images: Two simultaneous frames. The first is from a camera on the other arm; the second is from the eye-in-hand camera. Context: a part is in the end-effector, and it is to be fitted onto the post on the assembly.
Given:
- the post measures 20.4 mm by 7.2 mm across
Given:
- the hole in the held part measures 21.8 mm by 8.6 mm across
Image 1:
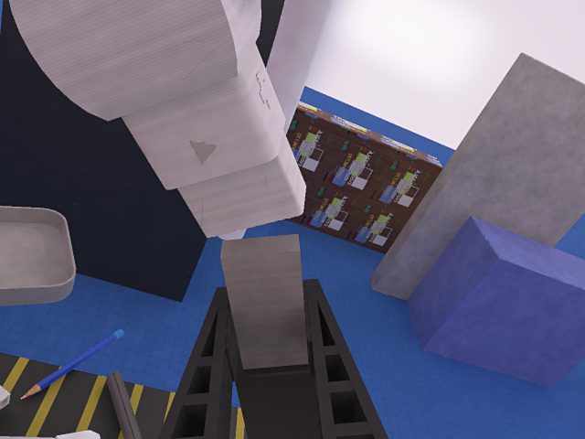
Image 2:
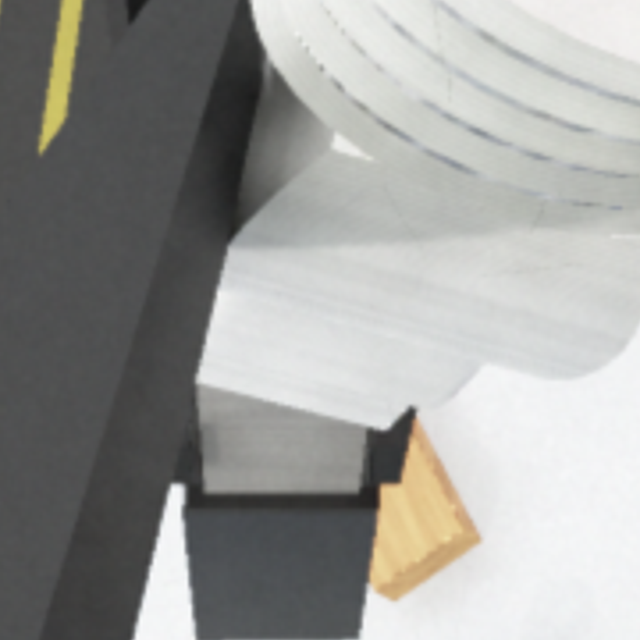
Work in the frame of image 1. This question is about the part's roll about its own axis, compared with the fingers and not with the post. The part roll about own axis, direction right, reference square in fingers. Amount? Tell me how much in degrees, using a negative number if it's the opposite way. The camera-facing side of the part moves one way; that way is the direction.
-4.1
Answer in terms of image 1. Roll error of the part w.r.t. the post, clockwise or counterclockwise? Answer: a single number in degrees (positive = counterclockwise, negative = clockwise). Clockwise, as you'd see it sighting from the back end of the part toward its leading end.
-8.3
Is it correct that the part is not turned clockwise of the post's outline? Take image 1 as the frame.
No
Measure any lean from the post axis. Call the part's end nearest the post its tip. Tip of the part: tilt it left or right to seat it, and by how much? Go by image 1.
Left by 16.1°
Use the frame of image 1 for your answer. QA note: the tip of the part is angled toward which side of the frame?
Right
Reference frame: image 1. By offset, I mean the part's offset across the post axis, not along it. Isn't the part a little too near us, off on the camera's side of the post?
No
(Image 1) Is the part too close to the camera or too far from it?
Too far
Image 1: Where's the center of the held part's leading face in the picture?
[257, 211]
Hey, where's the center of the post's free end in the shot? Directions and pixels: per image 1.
[260, 245]
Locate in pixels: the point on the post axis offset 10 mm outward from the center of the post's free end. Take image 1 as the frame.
[256, 214]
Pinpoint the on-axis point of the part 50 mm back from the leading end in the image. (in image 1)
[161, 19]
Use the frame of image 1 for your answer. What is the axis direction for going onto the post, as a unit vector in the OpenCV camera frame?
[0.07, 0.82, 0.57]
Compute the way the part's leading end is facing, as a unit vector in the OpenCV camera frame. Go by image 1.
[0.34, 0.77, 0.54]
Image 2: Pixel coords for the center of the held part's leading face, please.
[286, 347]
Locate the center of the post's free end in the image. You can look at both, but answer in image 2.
[287, 332]
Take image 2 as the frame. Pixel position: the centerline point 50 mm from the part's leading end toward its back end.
[445, 153]
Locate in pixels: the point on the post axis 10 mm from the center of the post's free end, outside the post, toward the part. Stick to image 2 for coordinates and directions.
[288, 296]
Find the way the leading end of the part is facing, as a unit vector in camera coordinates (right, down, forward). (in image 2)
[-0.47, 0.48, 0.74]
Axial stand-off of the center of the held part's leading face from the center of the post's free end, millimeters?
7 mm
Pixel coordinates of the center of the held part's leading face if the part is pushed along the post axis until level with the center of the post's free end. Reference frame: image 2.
[286, 372]
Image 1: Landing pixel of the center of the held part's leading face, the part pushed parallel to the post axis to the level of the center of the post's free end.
[260, 234]
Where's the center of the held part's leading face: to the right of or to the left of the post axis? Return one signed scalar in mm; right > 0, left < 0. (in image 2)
0
